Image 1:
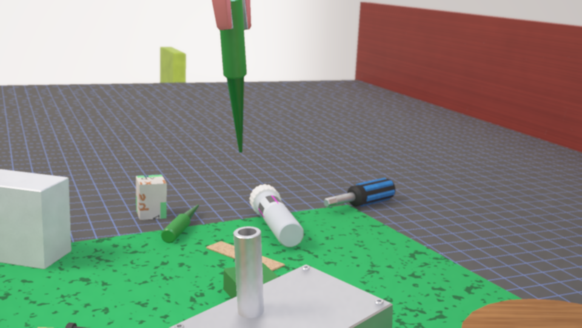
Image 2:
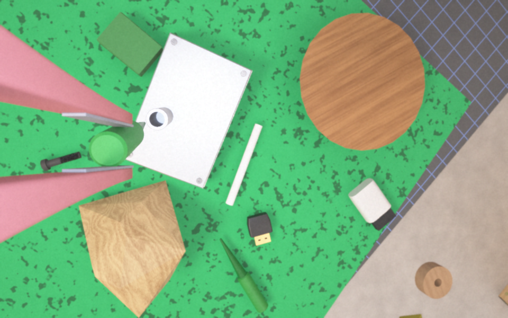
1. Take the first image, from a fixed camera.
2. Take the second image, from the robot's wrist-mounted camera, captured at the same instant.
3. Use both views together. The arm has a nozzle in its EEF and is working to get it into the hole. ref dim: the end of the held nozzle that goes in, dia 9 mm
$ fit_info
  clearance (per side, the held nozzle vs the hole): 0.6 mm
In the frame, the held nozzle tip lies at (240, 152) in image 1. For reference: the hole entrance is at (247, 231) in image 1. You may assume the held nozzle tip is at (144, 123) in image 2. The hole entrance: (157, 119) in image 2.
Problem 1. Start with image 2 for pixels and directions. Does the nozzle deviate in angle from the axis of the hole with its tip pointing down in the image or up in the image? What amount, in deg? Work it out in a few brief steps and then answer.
Tip at (144, 123)
50 mm back along its center line: (125, 137)
If it were straight, that would be at (124, 130)
The difference has a component of 6.3 px down in the image
At about 2.51 px/mm, that's 6.3 / 2.51 = 2.5 mm
Its rear end leans asin(2.5 / 50) = 3° that way, so its tip points up in the image
So: 3° up

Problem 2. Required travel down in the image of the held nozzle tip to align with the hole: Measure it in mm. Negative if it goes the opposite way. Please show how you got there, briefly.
Tip at (144, 123), hole at (157, 119)
Gap along the axis ≈ 44.5 mm
Pushed straight in, it lands at (154, 119)
Its miss has a component of 0.3 px up in the image
Scale that way ≈ 1.52 px/mm
Offset = 0.3 / 1.52 = 0.2 mm
So: 0.2

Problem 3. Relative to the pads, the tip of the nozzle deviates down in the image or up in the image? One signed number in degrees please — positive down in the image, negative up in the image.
-12
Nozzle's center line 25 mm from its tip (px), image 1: (237, 105)
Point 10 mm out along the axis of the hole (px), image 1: (246, 214)
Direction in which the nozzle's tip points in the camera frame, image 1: [0.04, 0.93, 0.37]
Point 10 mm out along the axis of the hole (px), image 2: (155, 120)
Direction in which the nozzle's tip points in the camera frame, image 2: [-0.16, -0.20, 0.97]
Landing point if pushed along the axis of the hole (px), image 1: (244, 231)
